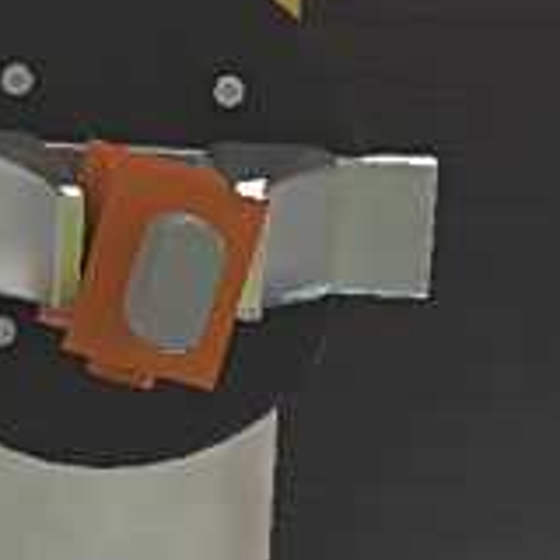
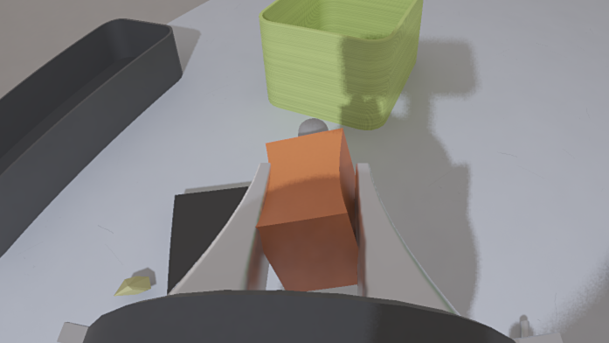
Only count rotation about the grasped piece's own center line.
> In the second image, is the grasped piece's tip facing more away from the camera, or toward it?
Away
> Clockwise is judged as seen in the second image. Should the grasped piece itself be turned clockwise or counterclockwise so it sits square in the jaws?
Clockwise
